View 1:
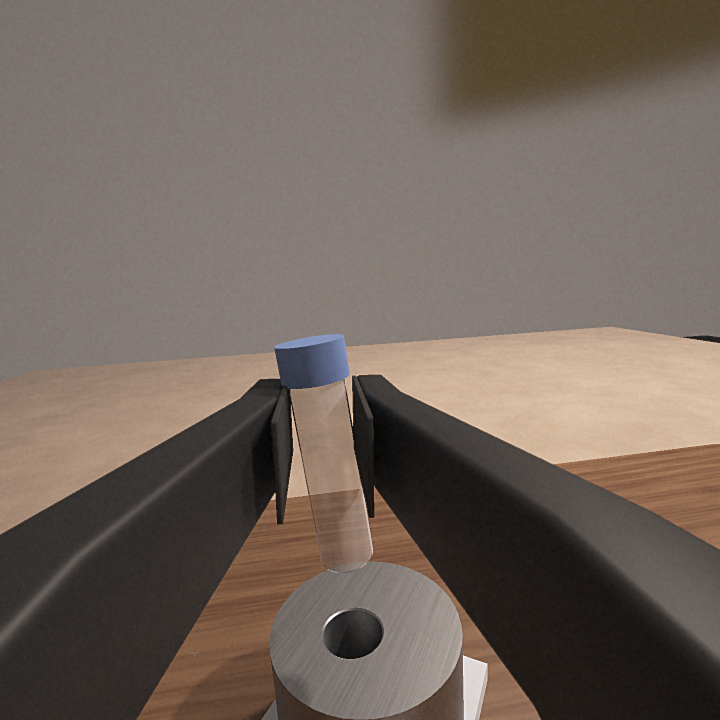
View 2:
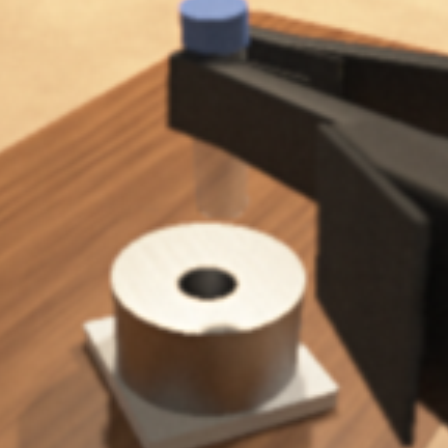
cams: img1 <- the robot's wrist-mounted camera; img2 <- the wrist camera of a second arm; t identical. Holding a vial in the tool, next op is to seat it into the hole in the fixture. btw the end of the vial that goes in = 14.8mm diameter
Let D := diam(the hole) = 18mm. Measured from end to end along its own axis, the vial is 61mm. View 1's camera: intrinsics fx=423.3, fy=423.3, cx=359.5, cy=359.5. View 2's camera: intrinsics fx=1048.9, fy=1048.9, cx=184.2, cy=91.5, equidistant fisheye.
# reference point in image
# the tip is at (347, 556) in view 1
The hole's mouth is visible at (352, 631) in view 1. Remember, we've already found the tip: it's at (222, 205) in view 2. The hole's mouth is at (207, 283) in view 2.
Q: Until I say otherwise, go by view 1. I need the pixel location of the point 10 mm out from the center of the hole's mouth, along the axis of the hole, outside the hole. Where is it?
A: (350, 602)
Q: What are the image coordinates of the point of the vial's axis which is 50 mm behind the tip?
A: (316, 384)
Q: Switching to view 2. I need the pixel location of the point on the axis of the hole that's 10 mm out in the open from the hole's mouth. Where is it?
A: (207, 255)
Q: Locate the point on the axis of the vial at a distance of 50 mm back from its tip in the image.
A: (215, 45)
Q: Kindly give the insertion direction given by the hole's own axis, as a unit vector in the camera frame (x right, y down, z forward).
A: [-0.01, 0.91, 0.41]
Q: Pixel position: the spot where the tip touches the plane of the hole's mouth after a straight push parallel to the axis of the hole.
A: (220, 288)
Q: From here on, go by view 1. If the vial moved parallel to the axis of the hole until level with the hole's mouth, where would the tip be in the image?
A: (354, 644)
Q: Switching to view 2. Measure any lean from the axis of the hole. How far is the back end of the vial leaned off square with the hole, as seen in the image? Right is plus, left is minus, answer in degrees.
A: -3°
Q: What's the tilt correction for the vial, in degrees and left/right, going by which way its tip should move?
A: 3° left
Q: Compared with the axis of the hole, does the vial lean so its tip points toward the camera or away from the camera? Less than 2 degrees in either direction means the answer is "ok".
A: Away
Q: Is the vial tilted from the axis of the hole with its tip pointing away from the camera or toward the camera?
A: Away
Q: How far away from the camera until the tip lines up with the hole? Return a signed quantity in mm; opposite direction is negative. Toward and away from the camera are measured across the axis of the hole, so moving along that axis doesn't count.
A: +2.5
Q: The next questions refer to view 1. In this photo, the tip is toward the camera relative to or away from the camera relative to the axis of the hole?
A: Toward
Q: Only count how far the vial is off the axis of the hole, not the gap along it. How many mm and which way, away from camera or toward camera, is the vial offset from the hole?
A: 4.6 mm toward the camera.
